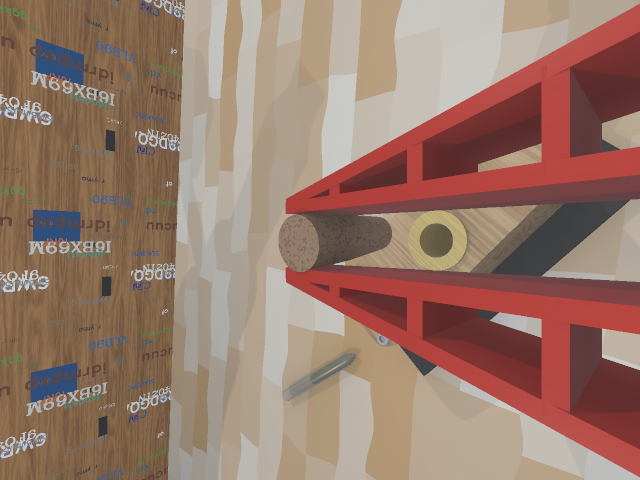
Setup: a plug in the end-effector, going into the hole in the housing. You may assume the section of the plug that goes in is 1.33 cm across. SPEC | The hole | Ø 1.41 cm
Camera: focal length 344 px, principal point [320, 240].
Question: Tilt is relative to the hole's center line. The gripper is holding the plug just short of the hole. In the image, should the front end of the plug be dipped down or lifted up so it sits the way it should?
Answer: down
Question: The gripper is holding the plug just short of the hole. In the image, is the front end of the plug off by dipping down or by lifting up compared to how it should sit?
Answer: up
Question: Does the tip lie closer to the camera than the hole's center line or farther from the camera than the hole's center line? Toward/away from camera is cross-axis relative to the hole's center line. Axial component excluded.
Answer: farther
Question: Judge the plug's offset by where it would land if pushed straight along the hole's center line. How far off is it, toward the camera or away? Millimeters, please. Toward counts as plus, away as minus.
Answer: -2 mm
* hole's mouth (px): [435, 240]
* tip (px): [377, 233]
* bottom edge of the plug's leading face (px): [377, 249]
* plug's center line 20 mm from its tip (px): [338, 238]
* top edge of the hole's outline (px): [436, 223]
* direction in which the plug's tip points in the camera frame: [0.66, -0.09, 0.74]
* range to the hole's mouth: 14.8 cm
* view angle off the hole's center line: 23 degrees
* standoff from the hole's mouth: 42 mm
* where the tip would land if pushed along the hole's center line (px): [431, 234]
